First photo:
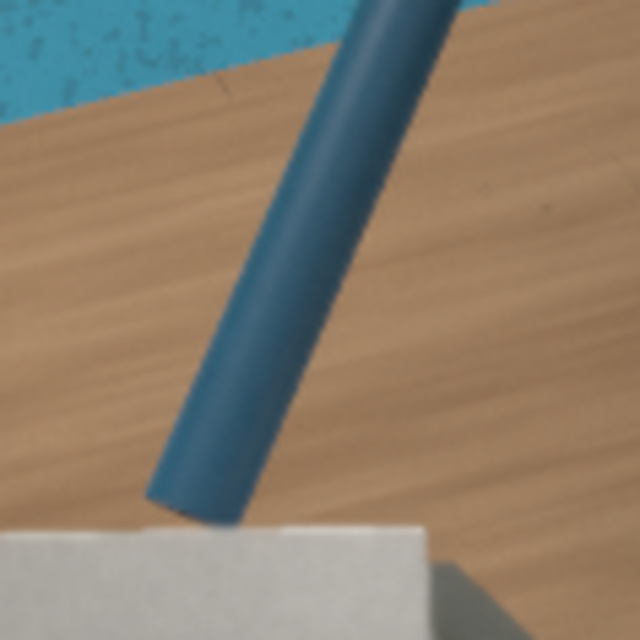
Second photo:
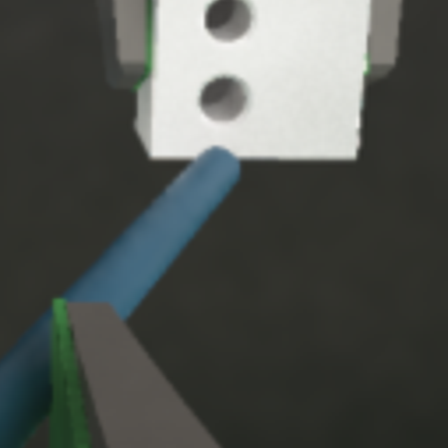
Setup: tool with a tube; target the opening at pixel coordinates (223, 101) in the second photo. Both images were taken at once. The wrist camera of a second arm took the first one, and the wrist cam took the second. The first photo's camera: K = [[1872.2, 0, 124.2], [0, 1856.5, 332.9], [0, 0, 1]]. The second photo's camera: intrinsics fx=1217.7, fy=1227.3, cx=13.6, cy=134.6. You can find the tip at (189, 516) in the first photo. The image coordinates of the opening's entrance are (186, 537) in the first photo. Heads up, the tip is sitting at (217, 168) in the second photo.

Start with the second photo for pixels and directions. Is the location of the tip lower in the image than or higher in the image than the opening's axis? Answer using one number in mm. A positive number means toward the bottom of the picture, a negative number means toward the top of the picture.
+9.1

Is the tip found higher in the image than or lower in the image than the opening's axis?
Lower

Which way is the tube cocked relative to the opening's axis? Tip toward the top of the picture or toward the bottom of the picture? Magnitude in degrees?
0°

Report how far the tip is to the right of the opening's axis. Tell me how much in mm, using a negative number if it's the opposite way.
-0.7

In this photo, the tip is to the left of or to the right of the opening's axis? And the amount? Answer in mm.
Left, 0.7 mm

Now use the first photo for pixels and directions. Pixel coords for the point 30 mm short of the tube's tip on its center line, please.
(369, 95)

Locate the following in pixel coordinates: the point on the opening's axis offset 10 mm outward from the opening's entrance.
(182, 368)

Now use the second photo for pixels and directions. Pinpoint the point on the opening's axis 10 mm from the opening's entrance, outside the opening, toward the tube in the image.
(238, 119)

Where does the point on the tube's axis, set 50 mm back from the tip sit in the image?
(103, 297)

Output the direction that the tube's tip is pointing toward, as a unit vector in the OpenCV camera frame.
[0.39, -0.24, 0.89]

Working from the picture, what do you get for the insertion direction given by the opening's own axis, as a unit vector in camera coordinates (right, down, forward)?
[-0.03, -0.26, 0.96]

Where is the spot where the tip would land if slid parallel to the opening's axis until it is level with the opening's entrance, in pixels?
(215, 165)

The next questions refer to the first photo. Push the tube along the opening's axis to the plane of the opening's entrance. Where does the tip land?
(189, 539)
